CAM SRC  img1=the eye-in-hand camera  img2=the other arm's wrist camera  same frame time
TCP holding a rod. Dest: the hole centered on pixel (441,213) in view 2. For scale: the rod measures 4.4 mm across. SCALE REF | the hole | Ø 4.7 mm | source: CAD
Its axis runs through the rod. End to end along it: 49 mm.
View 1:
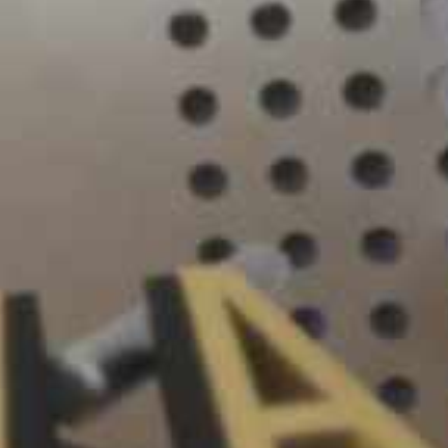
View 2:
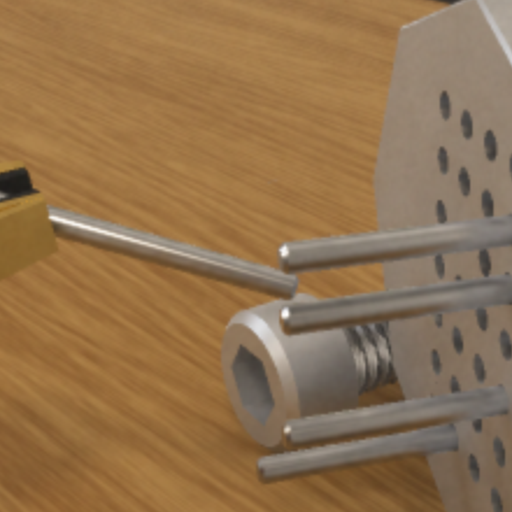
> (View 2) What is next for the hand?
Tilt the rod's back end 23° toward the bottom of the picture and 7° to the near side, pivoting on its tip. Move the rod 9 mm toward the top of the picture and 1 mm to the far side. Then push it straight in.
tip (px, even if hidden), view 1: [267, 264]
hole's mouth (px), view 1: [198, 106]
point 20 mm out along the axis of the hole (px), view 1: [204, 170]
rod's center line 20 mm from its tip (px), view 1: [208, 303]
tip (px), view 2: [295, 288]
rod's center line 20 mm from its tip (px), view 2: [172, 254]
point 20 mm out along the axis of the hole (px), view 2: [324, 227]
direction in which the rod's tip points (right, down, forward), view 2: [0.95, 0.28, 0.14]
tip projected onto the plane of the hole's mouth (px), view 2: [450, 268]
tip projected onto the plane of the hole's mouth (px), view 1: [248, 164]
